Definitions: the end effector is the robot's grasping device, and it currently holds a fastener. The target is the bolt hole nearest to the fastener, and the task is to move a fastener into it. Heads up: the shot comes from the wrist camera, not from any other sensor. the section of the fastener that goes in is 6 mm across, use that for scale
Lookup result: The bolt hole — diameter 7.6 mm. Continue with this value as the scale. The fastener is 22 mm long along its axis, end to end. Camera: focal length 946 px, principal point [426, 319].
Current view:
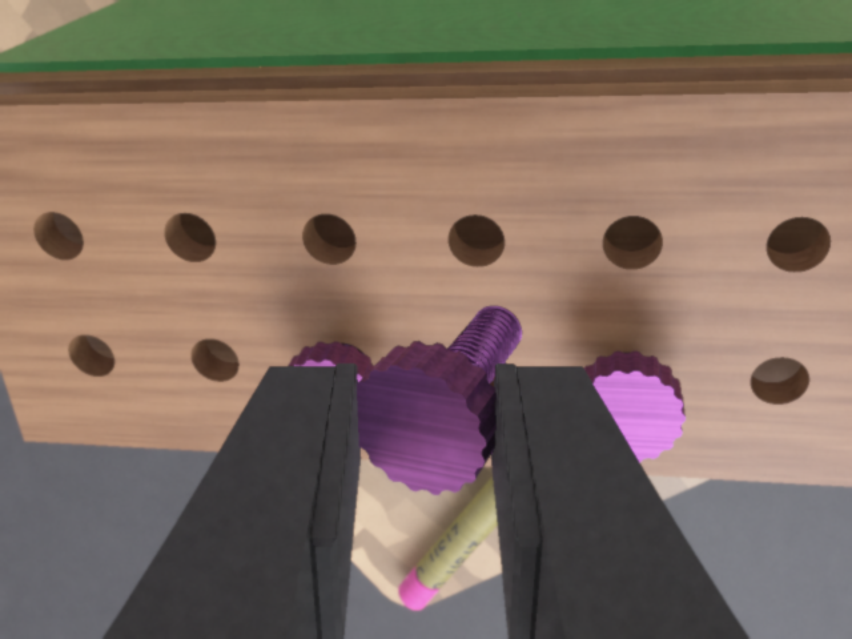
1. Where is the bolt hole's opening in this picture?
[476, 241]
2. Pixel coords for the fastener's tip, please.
[498, 327]
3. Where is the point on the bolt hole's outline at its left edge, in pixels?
[448, 234]
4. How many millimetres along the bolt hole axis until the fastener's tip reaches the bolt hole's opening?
20 mm
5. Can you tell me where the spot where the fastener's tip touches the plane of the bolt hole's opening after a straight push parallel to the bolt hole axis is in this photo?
[514, 253]
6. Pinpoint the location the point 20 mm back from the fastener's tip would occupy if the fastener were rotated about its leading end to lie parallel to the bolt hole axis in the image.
[476, 431]
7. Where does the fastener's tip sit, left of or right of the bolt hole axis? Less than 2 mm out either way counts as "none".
Right
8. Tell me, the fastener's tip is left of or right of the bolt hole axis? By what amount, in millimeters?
Right, 5 mm
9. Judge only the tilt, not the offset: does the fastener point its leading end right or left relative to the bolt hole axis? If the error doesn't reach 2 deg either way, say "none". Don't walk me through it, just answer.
Right
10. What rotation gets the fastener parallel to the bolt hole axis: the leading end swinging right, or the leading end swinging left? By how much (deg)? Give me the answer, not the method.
Left, 14.6 deg
